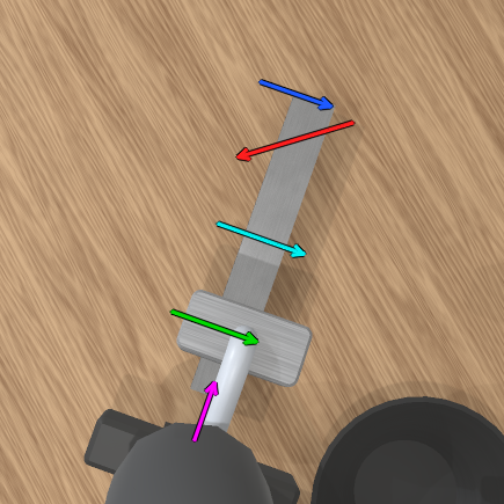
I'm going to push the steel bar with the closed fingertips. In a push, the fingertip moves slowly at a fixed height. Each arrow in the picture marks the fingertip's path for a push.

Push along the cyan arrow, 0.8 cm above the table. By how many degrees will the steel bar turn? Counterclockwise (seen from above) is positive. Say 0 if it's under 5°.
-24
